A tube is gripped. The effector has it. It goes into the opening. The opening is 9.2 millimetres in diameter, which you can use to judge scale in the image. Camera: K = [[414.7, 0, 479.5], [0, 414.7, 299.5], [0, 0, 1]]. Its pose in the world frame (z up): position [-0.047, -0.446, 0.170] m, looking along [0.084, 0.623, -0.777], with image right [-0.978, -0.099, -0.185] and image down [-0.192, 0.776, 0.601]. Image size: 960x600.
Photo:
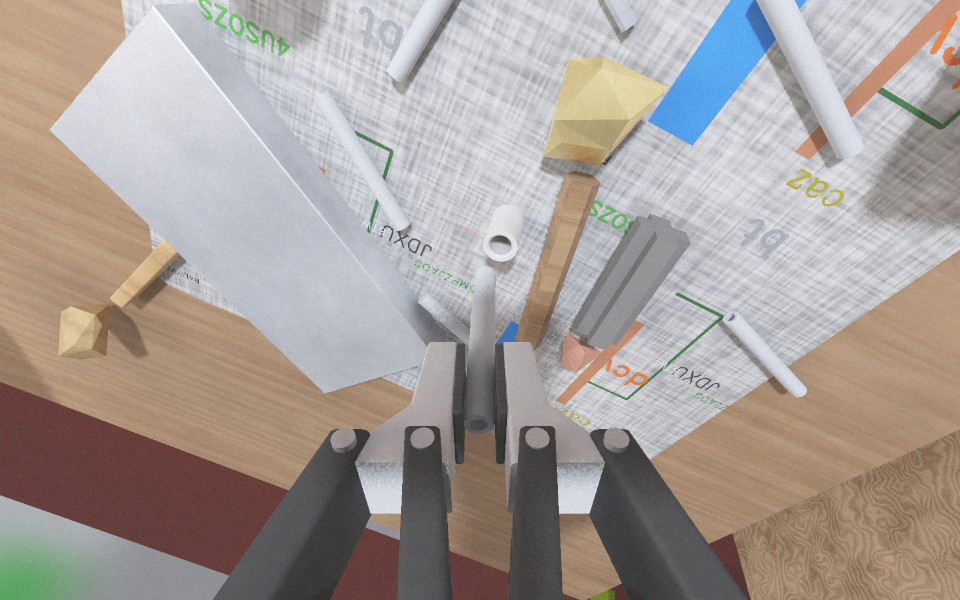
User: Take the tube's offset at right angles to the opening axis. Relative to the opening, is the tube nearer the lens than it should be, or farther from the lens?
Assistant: Nearer
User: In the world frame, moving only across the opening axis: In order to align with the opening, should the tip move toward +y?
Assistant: Yes
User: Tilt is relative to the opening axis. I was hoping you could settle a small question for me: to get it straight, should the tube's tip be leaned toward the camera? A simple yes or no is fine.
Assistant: Yes
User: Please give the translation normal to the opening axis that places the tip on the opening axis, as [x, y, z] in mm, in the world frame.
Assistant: [-1.9, 3.2, 0.0]
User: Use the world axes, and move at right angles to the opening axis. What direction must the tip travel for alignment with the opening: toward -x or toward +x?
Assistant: -x
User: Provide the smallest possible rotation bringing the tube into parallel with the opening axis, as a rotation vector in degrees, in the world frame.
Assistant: [-1, 9, 0]
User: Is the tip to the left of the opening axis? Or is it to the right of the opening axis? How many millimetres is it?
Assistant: 2.3 mm left
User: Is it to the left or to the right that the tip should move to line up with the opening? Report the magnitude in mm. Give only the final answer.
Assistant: 2.3 mm right
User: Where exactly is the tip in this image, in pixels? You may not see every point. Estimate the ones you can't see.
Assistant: (485, 275)
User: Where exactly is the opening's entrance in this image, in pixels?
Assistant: (500, 246)
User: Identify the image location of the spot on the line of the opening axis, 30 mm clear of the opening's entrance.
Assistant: (487, 289)
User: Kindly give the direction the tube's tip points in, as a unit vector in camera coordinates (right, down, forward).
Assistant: [0.04, -0.60, 0.80]
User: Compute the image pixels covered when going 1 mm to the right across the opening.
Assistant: 2.5
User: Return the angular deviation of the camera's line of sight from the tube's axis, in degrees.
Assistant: 34
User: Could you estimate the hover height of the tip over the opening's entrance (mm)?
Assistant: 26.2
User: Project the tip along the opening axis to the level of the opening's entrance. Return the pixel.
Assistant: (496, 238)
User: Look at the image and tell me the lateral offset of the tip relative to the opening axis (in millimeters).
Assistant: 3.7
